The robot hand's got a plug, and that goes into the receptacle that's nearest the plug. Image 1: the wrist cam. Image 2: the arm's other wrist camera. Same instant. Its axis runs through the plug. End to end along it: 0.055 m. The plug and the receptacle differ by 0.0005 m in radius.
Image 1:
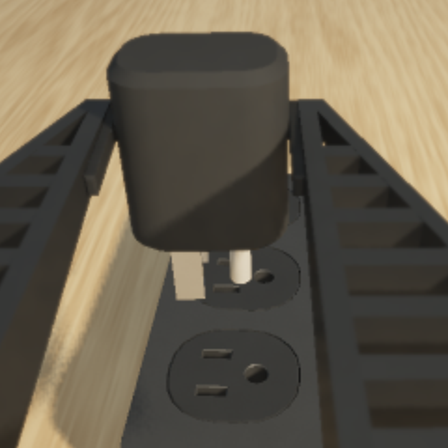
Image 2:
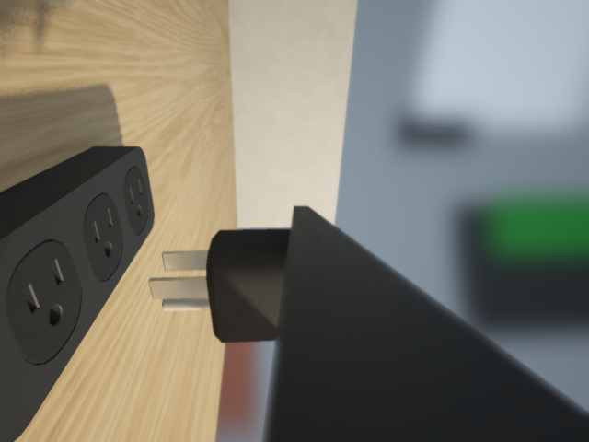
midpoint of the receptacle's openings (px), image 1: [233, 372]
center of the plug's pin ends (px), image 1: [215, 278]
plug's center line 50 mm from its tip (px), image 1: [200, 77]
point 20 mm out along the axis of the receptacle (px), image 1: [232, 315]
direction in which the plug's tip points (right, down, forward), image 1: [0.01, 0.81, 0.58]
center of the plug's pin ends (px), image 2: [160, 288]
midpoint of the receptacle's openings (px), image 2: [50, 299]
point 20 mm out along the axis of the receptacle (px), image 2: [121, 297]
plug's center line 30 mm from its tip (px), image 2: [262, 285]
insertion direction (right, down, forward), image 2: [-1.00, 0.01, -0.10]
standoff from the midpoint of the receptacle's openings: 32.0 mm
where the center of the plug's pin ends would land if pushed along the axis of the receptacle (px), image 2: [45, 291]
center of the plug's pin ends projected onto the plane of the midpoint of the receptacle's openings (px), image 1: [219, 374]
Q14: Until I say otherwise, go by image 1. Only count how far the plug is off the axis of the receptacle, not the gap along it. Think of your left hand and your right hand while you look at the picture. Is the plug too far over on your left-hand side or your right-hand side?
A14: It's too far over on the left-hand side.
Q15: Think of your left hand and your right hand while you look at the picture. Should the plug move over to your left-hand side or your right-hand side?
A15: It should move over to the right-hand side.
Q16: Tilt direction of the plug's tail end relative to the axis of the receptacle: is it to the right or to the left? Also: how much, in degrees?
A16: left, 1 degree
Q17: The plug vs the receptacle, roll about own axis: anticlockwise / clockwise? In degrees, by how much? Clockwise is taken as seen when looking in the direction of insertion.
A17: anticlockwise, 3 degrees
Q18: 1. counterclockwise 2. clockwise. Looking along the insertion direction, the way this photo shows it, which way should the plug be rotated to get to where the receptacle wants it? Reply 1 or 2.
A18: 2
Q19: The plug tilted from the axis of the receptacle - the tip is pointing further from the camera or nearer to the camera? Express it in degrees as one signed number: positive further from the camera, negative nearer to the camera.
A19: +2
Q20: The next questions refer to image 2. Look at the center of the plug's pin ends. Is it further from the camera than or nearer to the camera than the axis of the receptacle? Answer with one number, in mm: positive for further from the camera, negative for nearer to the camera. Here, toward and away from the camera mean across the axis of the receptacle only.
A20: -2.8
